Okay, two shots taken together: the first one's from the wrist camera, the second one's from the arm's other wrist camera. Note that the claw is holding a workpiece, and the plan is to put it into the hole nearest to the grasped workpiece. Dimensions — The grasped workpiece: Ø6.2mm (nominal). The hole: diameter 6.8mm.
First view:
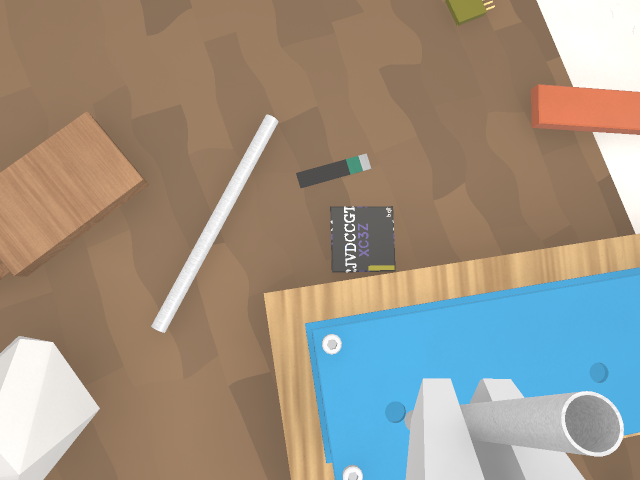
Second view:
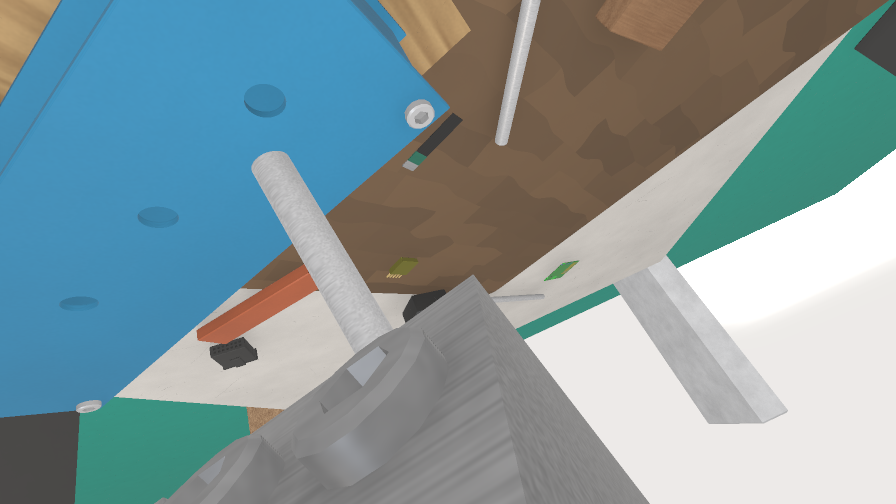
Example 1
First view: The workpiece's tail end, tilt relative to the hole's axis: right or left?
left
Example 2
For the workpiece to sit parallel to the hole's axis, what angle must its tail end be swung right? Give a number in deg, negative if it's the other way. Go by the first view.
6
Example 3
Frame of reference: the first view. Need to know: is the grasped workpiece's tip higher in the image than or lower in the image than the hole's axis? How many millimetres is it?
0.6 mm higher
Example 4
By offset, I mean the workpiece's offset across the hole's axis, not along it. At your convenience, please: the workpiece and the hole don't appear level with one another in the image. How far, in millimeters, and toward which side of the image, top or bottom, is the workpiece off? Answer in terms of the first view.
Toward the top, 0.6 mm
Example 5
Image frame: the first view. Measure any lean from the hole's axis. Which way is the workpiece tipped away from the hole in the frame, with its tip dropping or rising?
dropping
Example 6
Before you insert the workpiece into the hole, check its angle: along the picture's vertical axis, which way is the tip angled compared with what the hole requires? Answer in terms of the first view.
Down
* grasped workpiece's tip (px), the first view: (415, 420)
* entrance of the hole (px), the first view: (395, 412)
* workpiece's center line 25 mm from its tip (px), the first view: (432, 421)
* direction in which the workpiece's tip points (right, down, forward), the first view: [0.01, 0.34, 0.94]
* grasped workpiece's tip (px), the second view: (271, 164)
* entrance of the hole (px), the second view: (265, 101)
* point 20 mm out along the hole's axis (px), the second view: (286, 183)
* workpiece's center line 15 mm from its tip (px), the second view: (313, 237)
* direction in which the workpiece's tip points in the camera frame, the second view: [-0.55, -0.80, 0.24]
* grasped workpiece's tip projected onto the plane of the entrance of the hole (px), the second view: (258, 111)
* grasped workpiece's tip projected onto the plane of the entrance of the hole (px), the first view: (402, 410)
